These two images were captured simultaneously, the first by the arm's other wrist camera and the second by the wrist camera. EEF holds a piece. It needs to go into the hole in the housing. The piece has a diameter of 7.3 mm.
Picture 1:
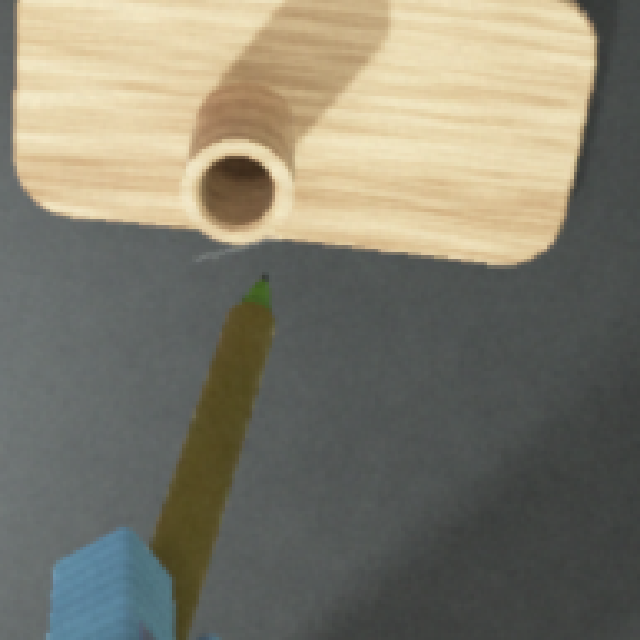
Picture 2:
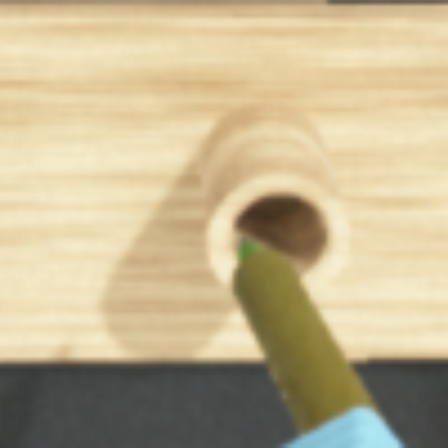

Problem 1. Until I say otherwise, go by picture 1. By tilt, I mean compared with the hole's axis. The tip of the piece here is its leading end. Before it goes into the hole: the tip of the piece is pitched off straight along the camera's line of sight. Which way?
Toward the lens
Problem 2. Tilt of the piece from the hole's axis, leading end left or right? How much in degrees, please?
6° right
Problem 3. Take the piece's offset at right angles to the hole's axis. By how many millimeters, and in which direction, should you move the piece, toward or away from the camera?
6.5 mm toward the camera
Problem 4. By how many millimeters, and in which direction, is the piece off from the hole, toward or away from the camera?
6.5 mm away from the camera
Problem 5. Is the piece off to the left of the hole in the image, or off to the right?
It's off to the right.
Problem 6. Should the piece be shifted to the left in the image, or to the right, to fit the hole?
It should be shifted to the left.
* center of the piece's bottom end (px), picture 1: (265, 275)
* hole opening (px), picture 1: (237, 192)
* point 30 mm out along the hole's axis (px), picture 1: (225, 281)
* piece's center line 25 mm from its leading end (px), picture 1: (236, 369)
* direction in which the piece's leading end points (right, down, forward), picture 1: [0.24, -0.60, 0.76]
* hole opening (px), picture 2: (279, 241)
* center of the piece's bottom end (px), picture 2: (242, 240)
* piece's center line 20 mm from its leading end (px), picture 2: (274, 302)
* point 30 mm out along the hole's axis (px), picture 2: (300, 351)
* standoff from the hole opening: 1.44 cm
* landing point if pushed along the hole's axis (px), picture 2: (235, 193)
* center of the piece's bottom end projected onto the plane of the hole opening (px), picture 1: (268, 233)
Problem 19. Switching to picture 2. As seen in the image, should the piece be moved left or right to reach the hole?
Right
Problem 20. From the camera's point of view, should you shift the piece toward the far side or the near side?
The far side
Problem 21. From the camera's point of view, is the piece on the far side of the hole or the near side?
The near side
